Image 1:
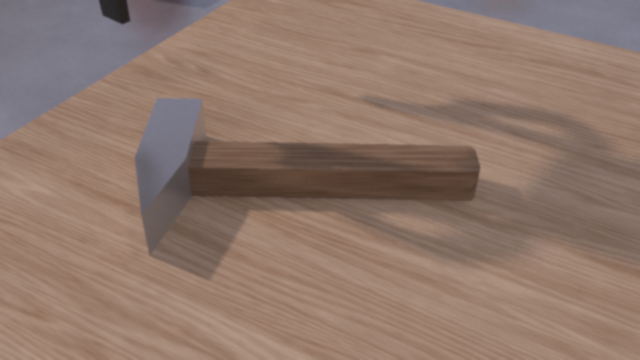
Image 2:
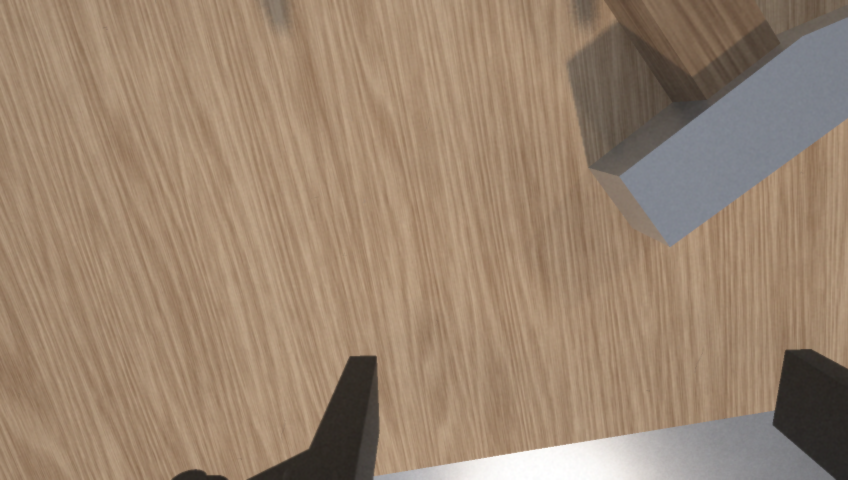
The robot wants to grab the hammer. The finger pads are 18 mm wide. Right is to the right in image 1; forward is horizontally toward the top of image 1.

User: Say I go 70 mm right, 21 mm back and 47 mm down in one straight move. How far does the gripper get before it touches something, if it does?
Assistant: All the way
